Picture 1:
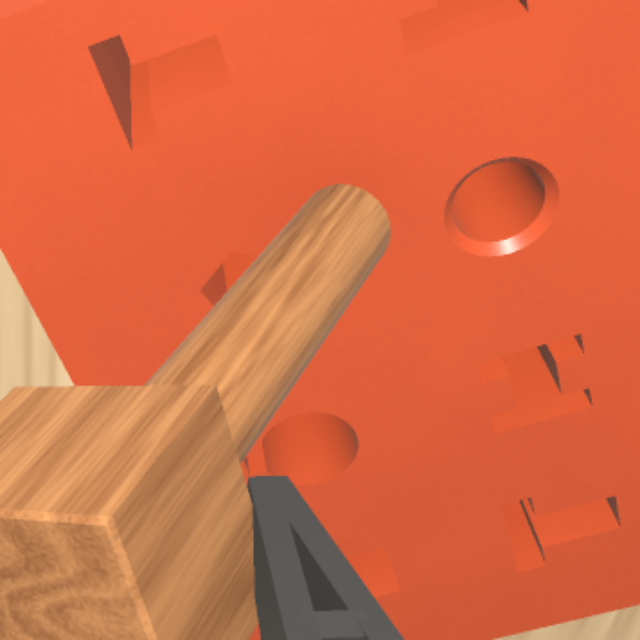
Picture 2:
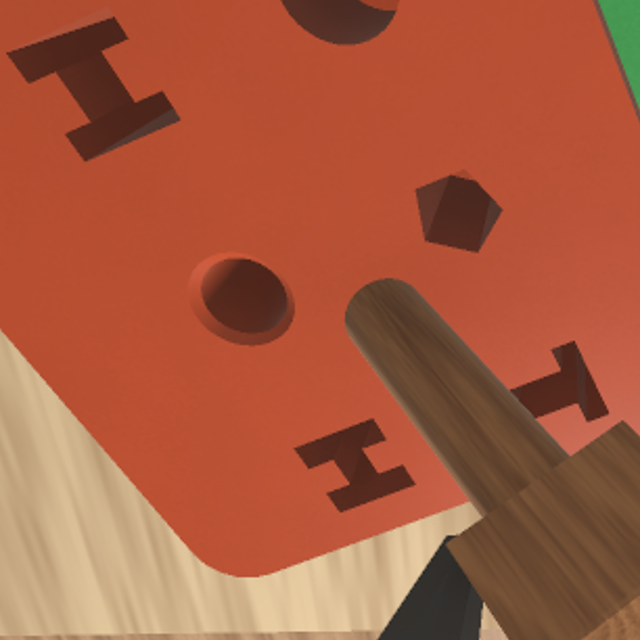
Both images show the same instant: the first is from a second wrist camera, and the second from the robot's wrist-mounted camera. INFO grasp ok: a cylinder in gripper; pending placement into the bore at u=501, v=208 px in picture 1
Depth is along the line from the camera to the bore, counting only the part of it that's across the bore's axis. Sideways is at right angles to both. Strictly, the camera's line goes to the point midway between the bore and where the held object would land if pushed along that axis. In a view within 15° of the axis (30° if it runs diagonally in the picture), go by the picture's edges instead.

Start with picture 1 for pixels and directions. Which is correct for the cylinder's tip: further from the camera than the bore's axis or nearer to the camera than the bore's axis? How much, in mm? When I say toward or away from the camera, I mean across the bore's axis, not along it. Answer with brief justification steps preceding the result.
Picture 1: tip at [347, 225], bore at [501, 208]
Picture 2: tip at [383, 314], bore at [241, 300]
Let g be the gap along the axis, d the offset away from picture 1's camera, and s the offset to the right in picture 1
s ≈ -20.0 mm
In picture 1 it looks -8.1 mm out along the axis: 0.58 g + 0.81 d + 0.09 s = -8.1
In picture 2 it looks -10.3 mm out along the axis: 0.51 g - 0.27 d + 0.82 s = -10.3
Solving: g = 5.7 mm, d = -11.9 mm
=> 11.9 mm nearer
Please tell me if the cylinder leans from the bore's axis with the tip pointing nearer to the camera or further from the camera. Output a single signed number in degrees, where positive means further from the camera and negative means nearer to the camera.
18
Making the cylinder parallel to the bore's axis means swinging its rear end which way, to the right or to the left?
right
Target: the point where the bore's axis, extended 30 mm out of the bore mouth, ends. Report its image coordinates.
[572, 334]
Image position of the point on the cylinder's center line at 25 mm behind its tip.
[281, 309]
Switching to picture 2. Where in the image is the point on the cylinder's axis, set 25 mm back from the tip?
[445, 388]
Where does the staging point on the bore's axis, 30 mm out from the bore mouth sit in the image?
[172, 392]
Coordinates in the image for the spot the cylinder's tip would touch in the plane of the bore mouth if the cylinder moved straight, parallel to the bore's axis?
[389, 299]
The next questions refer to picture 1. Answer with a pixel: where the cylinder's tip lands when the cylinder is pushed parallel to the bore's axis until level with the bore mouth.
[340, 204]
